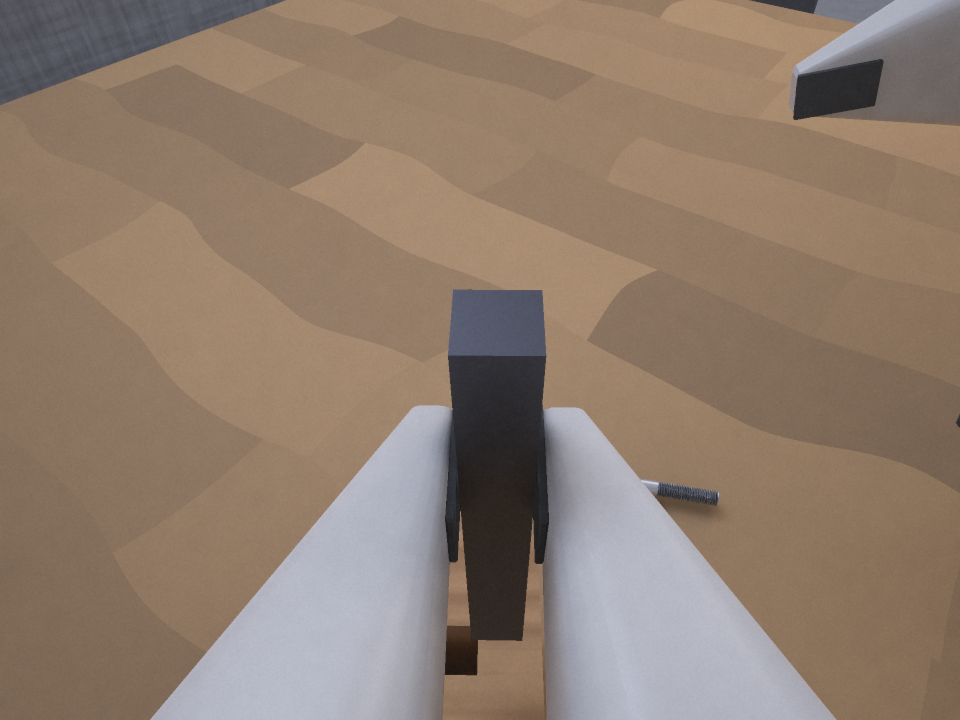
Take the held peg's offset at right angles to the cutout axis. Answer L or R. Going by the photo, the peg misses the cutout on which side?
R
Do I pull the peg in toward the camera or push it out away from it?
Push it out away from the camera, 1.2 mm.
